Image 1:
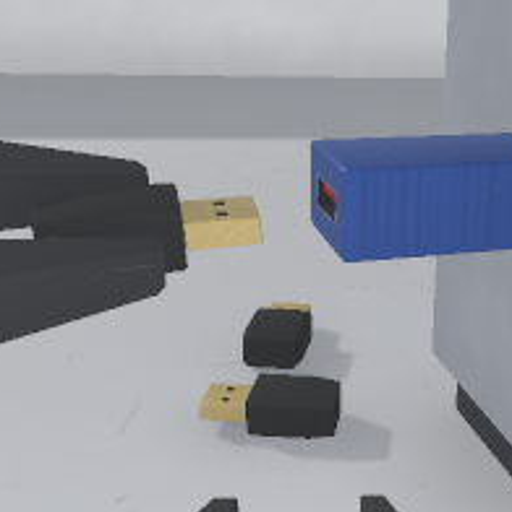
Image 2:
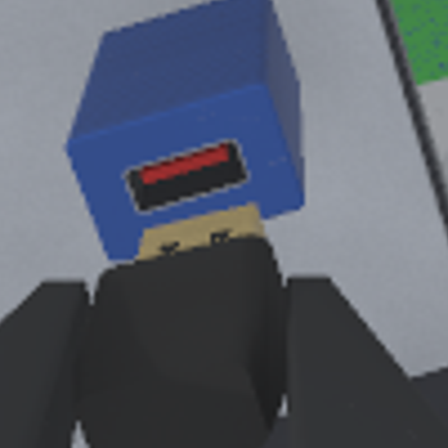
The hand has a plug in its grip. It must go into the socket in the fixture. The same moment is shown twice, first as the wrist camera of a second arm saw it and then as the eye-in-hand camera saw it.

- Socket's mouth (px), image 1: (326, 199)
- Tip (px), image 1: (257, 219)
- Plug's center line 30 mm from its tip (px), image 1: (62, 235)
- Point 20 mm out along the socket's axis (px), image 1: (205, 206)
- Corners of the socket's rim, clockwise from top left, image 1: (317, 175), (335, 194), (335, 224), (317, 203)
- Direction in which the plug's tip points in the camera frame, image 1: [0.96, -0.13, 0.25]
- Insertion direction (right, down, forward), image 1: [0.94, -0.12, 0.31]
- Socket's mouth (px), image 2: (186, 176)
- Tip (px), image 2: (205, 234)
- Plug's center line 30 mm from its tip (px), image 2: (176, 400)
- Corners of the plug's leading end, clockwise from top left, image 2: (143, 228), (256, 201), (268, 239), (156, 266)
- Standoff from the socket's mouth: 0.0121 m
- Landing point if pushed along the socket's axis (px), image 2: (210, 187)
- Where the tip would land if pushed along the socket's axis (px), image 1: (329, 214)

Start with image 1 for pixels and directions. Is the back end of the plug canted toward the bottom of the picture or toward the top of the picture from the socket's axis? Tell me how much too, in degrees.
Down, 1°

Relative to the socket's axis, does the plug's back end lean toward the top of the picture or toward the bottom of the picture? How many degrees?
Down, 1°

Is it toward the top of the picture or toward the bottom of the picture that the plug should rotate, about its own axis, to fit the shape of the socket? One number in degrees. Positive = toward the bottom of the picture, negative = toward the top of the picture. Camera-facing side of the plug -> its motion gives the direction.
-2

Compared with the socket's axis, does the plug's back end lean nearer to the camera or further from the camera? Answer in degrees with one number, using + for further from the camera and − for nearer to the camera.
+4

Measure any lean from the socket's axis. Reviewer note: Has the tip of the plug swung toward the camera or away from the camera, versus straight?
The tip has swung 4° toward the camera.

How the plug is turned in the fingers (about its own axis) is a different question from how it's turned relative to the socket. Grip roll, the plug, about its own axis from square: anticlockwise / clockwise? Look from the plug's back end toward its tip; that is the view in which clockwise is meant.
Anticlockwise

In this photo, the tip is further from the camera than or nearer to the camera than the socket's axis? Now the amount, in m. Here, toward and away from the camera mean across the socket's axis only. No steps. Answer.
Nearer, 0.0014 m

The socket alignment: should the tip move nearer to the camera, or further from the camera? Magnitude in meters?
Further, 0.0014 m

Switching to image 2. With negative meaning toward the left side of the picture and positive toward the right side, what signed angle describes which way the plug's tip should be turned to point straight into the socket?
-2°

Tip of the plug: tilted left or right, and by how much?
Right by 2°

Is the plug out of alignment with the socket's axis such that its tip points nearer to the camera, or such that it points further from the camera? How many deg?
Nearer, 3°

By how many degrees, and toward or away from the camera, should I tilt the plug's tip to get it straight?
3 degrees, away from the camera.
